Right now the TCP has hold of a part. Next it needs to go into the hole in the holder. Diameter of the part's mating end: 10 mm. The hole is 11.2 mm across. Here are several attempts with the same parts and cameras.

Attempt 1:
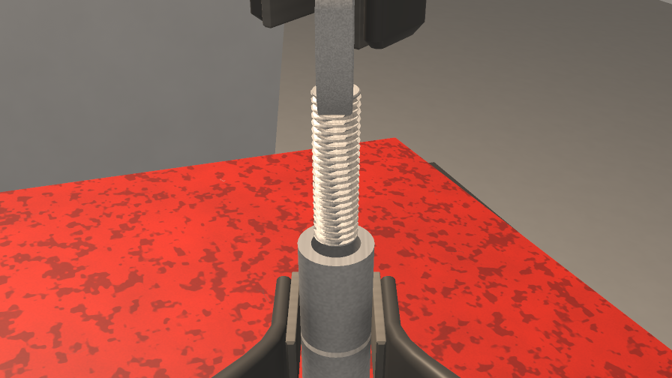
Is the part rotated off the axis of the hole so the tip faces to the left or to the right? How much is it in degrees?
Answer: 0°
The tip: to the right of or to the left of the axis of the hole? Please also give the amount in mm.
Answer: 0 mm
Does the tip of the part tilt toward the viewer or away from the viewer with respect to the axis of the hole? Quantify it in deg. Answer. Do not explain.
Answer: 0°
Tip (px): [336, 235]

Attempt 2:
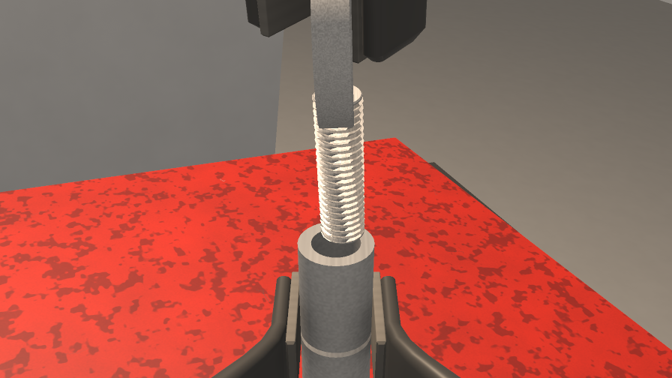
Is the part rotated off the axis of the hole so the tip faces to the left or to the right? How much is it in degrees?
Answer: 2° right
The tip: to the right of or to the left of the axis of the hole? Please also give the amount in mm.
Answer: 2 mm right
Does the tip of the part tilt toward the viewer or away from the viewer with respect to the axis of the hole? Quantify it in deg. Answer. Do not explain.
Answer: 6° away
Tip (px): [342, 230]

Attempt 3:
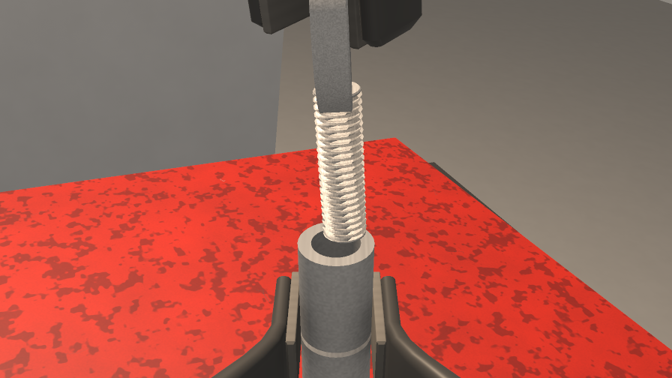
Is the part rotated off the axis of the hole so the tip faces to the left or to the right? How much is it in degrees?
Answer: 3° right
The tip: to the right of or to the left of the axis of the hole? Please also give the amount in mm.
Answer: 2 mm right
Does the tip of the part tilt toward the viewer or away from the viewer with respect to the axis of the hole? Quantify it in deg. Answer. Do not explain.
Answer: 1° toward
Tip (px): [344, 232]

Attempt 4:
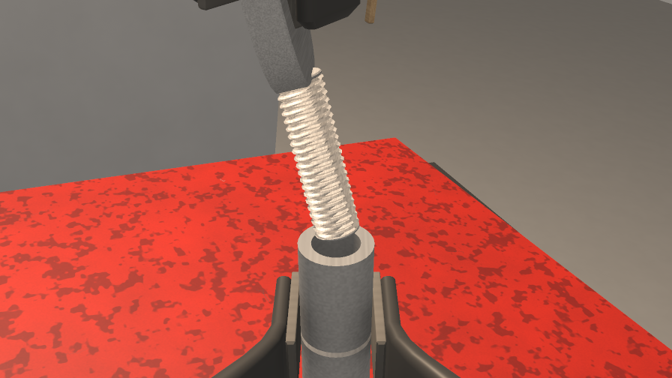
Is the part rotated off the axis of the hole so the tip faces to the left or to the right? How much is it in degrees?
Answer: 13° right
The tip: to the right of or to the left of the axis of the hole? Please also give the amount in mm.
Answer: 0 mm
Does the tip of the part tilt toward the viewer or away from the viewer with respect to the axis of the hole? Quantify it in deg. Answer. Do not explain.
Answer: 8° toward
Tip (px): [337, 230]

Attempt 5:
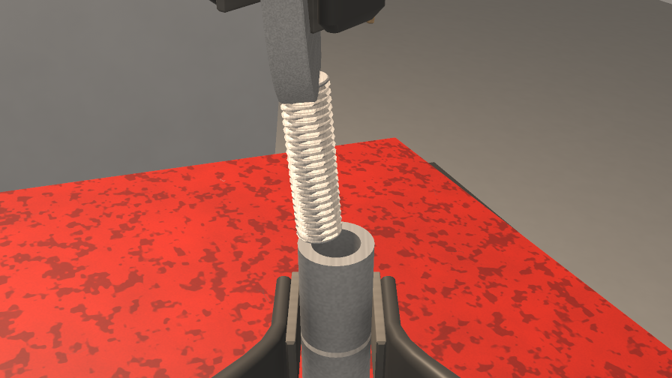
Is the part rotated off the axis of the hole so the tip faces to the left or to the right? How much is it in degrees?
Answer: 4° right
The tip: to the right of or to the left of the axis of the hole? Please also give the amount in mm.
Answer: 4 mm left
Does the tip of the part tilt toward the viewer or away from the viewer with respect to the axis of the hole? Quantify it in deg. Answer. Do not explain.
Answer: 1° toward
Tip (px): [319, 231]

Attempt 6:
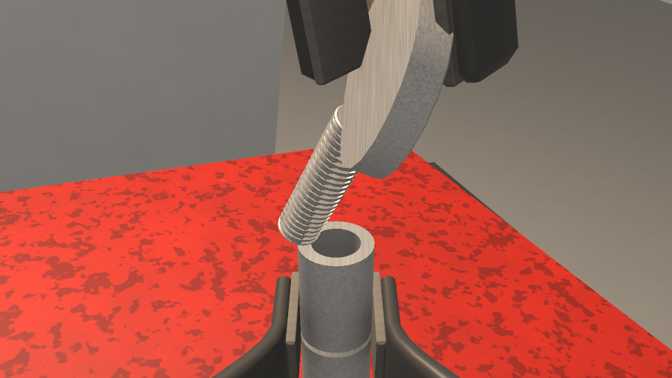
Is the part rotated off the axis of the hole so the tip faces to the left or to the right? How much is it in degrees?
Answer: 21° left
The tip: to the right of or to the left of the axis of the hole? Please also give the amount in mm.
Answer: 8 mm left
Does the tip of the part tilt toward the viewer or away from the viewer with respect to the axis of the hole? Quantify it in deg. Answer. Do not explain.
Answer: 17° away
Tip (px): [297, 228]

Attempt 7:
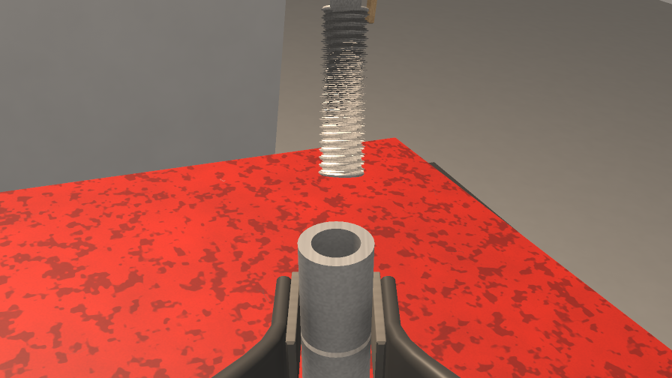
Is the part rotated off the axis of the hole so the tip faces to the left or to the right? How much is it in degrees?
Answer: 1° left
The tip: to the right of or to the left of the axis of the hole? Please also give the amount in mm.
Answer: 1 mm right
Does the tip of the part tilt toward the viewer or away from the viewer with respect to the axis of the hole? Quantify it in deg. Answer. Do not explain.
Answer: 22° toward
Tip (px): [341, 174]

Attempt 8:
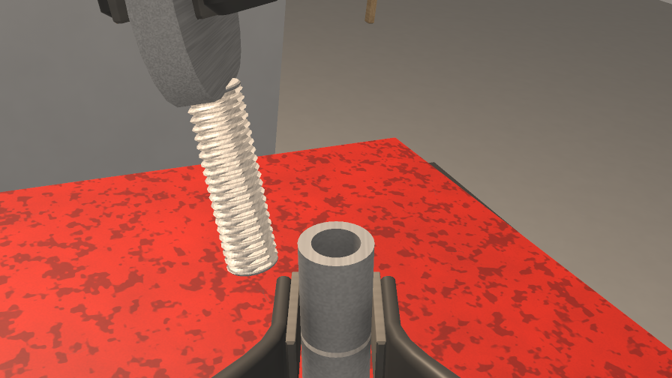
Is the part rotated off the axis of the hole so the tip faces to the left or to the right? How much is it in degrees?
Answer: 8° right
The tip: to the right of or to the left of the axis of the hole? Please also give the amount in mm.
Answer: 17 mm left
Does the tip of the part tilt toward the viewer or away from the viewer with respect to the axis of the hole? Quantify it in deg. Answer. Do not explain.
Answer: 9° toward
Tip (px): [253, 263]
